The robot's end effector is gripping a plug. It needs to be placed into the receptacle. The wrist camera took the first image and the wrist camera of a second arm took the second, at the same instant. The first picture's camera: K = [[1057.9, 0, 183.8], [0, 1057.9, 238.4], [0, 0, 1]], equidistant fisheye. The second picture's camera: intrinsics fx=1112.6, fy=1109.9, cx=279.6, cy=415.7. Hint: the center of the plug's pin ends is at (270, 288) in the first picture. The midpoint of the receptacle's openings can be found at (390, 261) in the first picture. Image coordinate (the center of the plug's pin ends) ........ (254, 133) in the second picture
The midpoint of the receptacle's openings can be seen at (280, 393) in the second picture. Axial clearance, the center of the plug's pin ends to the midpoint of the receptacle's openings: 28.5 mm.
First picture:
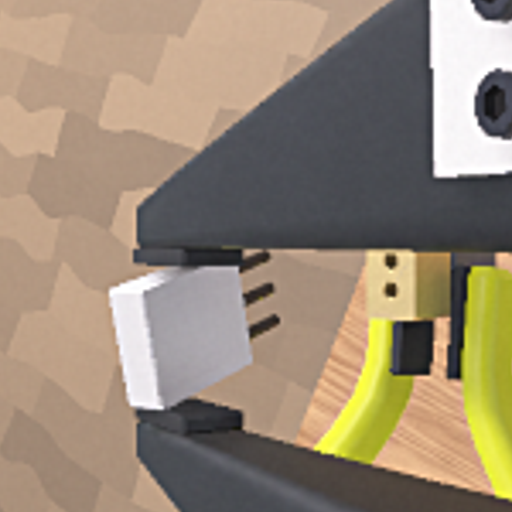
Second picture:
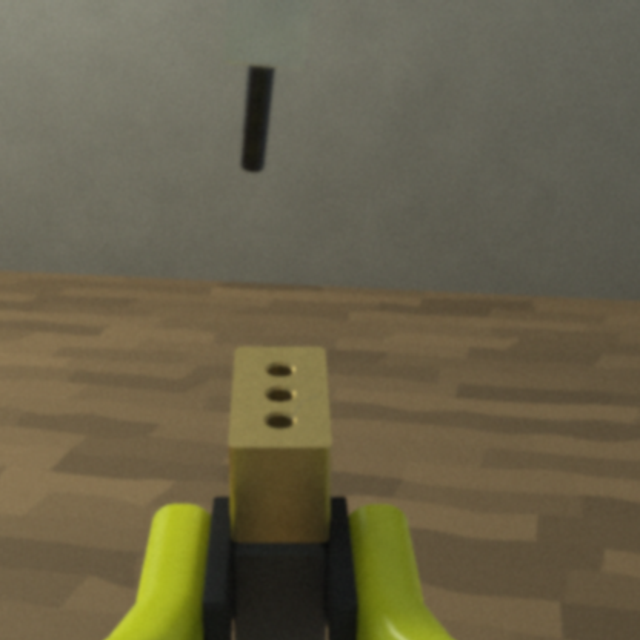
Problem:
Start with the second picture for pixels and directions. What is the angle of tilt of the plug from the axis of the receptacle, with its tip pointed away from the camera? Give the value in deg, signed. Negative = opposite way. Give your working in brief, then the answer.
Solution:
If it were straight, the plug would be seen about 72° from end-on
It's seen about 59° from end-on
Its rear end leans 72 - 59 = 13° towards the camera, so its tip points away from the camera
So: 13

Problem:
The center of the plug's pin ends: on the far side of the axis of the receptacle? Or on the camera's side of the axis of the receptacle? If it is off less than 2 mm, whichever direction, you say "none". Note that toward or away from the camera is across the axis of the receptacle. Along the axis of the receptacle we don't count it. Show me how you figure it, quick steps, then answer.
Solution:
The second picture: tip at (254, 133), receptacle at (280, 393)
The first picture: tip at (270, 288), receptacle at (390, 261)
Let g be the gap along the axis, d the offset away from the second picture's camera, and s the offset to the right in the second picture
s ≈ -2.3 mm
In the second picture it looks 22.6 mm out along the axis: 0.86 g + 0.51 d + 0.01 s = 22.6
In the first picture it looks 3.6 mm across the axis (down is positive): -1.0 d + 0.02 s = 3.6
Solving: g = 28.5 mm, d = -3.6 mm
So: camera's side

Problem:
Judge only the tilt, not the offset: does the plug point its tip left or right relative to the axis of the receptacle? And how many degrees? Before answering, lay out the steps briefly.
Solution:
Tip at (254, 133)
10 mm back along its center line: (264, 24)
If it were straight, that would be at (252, 13)
The difference has a component of 12.3 px right
At about 12.35 px/mm, that's 12.3 / 12.35 = 1.0 mm
Its rear end leans asin(1.0 / 10) = 6° that way, so its tip points left
So: left, 6 degrees

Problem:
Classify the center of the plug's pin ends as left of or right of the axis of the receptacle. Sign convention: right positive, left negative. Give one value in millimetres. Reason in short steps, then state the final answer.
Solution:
Tip at (254, 133), receptacle at (280, 393)
Gap along the axis ≈ 28.5 mm
Pushed straight in, it lands at (257, 412)
Its miss has a component of 22.5 px left
Scale that way ≈ 9.84 px/mm
Offset = 22.5 / 9.84 = 2.3 mm
So: -2.3
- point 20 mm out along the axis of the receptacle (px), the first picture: (317, 263)
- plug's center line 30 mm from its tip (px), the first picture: (140, 348)
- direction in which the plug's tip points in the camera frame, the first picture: [0.63, -0.23, 0.74]
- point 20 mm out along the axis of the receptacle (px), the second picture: (280, 210)
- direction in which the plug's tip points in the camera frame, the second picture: [-0.10, 0.70, 0.71]
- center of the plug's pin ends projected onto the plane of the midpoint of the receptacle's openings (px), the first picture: (379, 282)

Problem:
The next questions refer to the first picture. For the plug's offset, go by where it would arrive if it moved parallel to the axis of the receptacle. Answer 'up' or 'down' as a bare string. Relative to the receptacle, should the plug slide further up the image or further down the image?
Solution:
up
